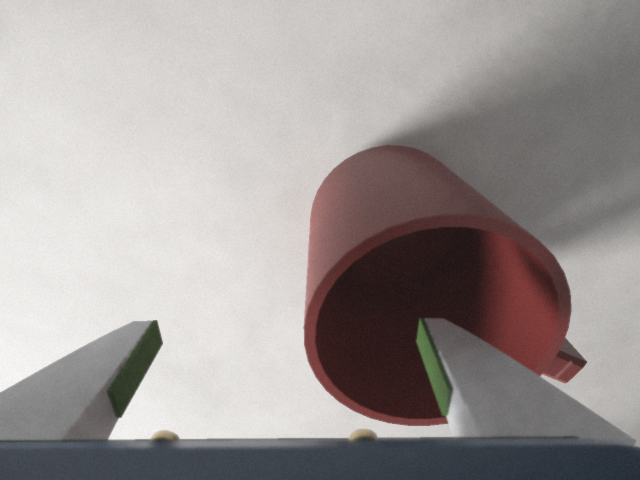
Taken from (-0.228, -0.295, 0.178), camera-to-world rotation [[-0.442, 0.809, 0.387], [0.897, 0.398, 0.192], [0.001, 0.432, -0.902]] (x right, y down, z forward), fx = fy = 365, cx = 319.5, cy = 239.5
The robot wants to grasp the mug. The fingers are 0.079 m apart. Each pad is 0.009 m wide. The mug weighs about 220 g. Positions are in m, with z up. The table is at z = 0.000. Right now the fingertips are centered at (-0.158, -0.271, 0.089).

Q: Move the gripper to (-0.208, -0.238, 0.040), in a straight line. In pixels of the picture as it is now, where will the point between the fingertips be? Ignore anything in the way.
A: (427, 187)

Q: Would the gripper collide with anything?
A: Yes.
